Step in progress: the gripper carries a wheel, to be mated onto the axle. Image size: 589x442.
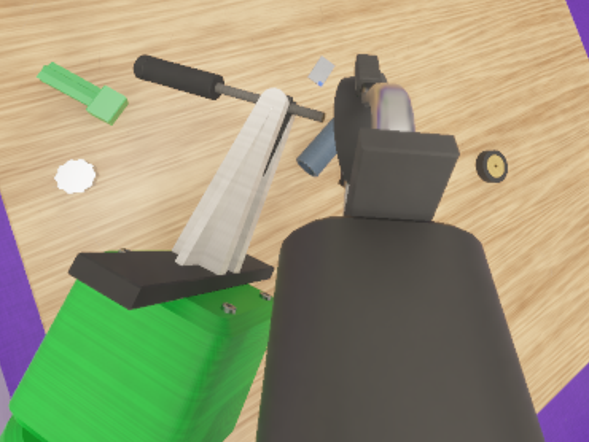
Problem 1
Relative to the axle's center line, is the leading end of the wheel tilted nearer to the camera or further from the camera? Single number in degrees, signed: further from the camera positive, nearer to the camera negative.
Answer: 4
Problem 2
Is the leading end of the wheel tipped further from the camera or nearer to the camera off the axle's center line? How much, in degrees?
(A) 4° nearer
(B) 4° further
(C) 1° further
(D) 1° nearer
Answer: B
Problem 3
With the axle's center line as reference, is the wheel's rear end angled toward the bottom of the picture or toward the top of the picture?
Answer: Up
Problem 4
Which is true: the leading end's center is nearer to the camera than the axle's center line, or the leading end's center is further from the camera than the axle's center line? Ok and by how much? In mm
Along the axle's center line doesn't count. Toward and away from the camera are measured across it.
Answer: Hard to tell from this view: probably between 8 mm nearer and 2 mm further. A closer look or another angle would help.
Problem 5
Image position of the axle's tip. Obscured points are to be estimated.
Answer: [323, 117]
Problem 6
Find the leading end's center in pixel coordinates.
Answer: [350, 132]
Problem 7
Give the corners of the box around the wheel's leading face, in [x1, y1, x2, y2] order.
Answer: [332, 77, 364, 189]
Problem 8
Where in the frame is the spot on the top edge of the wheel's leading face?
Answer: [346, 78]
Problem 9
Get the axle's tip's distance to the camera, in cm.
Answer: 16.1 cm
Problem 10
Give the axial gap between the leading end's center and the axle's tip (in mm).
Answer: 12
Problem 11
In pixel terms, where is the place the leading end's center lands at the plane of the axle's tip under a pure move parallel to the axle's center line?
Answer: [321, 124]
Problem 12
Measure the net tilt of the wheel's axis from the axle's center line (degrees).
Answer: 21
